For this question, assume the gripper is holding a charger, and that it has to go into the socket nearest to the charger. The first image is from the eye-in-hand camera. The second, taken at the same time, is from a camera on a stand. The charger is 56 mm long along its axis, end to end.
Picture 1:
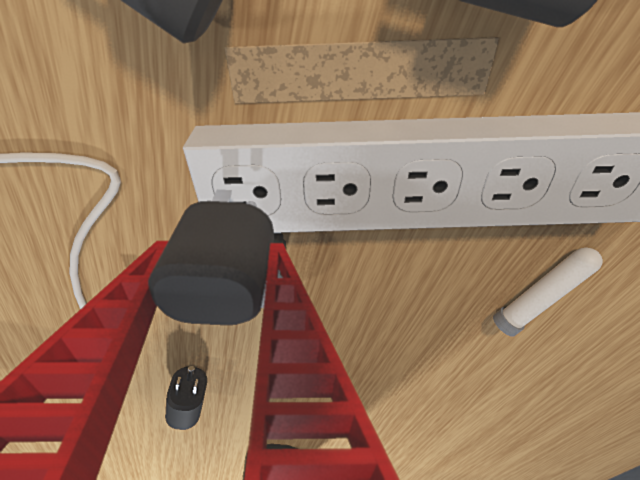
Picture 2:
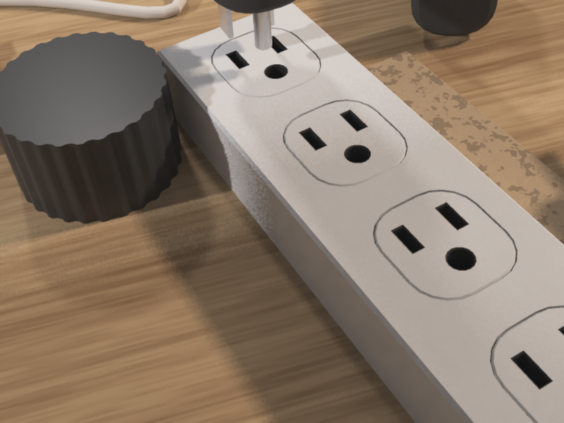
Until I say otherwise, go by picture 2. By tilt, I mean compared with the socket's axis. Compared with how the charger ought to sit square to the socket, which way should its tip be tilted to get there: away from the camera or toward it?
Away from the camera

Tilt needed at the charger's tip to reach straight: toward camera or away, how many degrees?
Away, 2°

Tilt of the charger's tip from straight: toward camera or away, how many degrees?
Toward, 2°

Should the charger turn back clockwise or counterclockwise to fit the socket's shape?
counterclockwise

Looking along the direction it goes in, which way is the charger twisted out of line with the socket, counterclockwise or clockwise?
It's twisted 5° clockwise out of line.

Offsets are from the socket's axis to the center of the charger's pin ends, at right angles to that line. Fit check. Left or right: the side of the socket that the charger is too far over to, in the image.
Left

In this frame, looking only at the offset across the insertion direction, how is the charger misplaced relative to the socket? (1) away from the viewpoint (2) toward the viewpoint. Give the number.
1

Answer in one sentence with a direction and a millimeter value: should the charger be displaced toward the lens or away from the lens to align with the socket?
It should be displaced 2.3 mm toward the lens.

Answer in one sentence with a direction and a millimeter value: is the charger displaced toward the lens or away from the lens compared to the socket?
It is displaced 2.3 mm away from the lens.
